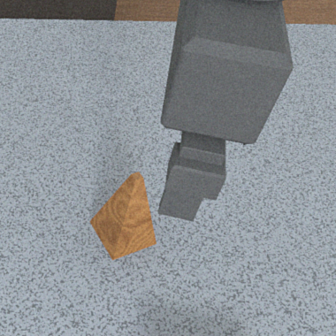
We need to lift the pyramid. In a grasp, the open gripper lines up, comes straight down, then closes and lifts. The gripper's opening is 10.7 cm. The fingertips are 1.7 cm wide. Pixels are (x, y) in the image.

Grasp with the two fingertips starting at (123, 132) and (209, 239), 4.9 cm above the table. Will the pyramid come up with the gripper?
No.
